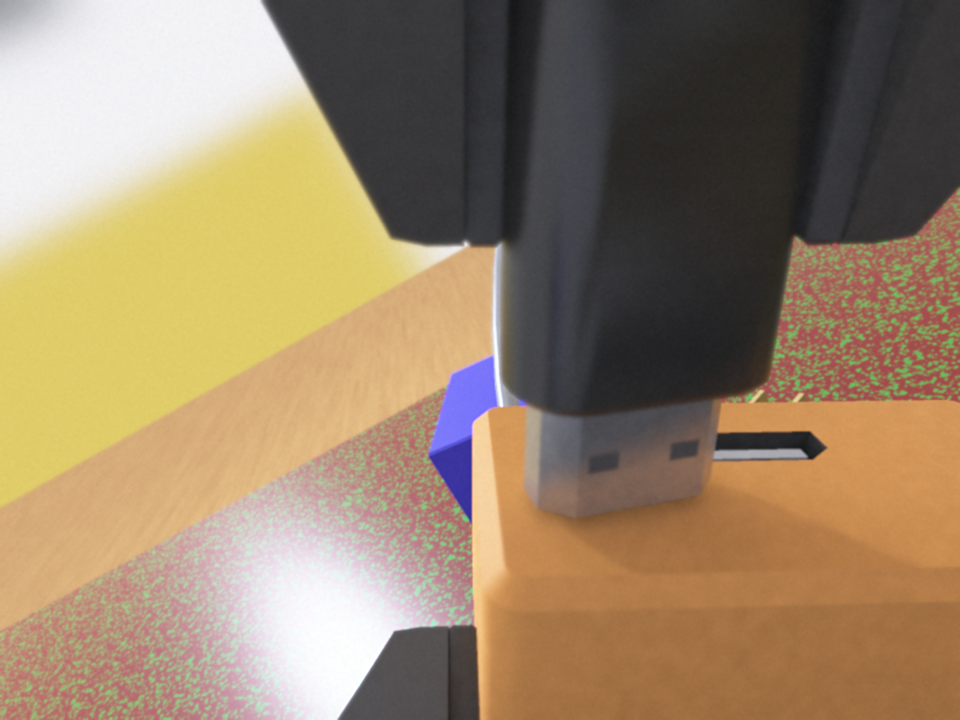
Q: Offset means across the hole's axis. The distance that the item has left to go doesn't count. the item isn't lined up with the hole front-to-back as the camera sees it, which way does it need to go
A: back, away from the camera

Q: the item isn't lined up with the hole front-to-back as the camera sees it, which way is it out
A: forward, toward the camera

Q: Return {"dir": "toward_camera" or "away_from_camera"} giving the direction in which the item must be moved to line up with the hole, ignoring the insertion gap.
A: {"dir": "away_from_camera"}

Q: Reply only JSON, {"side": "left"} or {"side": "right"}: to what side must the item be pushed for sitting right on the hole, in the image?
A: {"side": "right"}

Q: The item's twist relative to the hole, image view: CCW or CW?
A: CCW

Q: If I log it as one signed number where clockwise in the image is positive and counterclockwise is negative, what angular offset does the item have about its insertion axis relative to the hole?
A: -15°

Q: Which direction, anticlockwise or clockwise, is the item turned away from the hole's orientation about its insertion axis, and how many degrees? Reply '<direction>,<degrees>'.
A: anticlockwise,15
